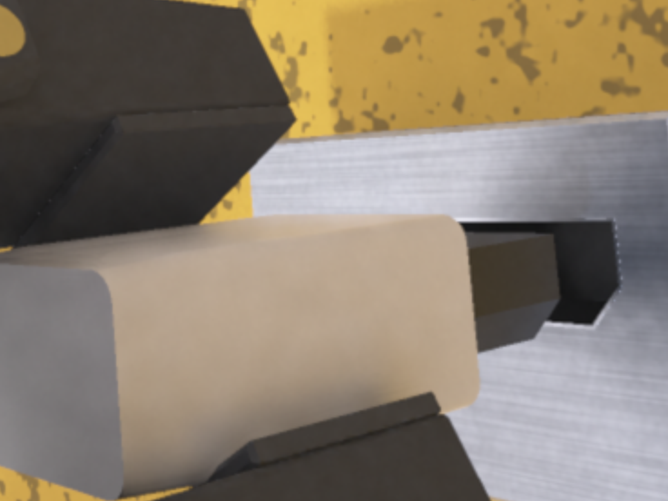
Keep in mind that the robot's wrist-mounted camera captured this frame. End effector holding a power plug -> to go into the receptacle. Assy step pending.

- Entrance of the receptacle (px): [522, 270]
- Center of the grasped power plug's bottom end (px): [466, 282]
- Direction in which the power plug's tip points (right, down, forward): [0.79, 0.00, 0.61]
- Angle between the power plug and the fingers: 0°
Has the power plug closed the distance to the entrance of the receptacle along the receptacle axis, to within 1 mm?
No
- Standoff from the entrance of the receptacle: 8 mm
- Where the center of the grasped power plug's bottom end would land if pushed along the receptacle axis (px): [522, 270]
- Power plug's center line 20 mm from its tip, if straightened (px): [300, 315]
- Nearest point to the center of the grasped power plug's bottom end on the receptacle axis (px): [465, 282]
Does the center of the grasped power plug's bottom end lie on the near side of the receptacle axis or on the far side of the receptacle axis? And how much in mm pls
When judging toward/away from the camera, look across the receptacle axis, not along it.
0 mm
